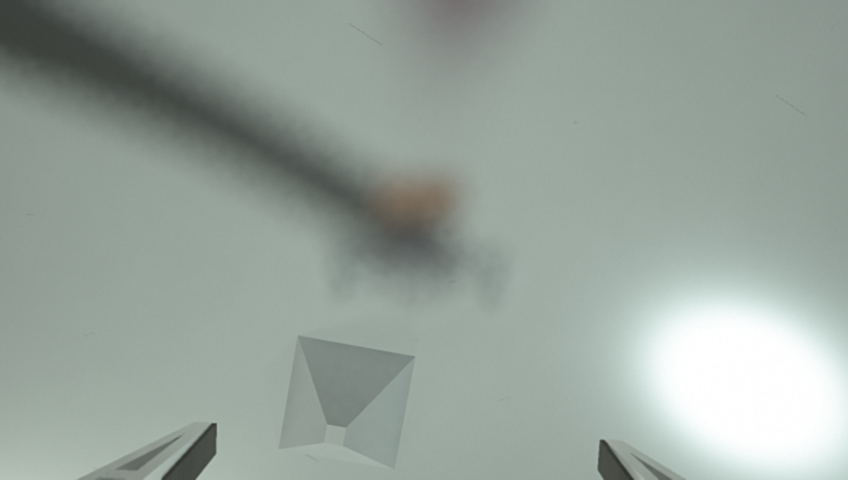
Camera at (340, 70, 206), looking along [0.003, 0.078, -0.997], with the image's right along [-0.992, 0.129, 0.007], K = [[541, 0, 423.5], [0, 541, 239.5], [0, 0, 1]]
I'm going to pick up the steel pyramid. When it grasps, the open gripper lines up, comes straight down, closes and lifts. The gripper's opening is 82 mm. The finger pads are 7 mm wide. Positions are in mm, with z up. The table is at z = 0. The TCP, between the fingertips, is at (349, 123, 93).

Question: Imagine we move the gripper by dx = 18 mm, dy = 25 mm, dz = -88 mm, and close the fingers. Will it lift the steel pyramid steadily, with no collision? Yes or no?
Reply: No

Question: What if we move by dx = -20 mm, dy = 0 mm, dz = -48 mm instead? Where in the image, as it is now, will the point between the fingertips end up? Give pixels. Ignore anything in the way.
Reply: (476, 365)

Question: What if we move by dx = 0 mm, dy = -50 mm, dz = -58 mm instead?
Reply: (391, 209)

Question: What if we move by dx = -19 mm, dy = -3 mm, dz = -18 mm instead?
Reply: (482, 389)

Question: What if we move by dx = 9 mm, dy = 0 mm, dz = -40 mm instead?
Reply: (379, 387)
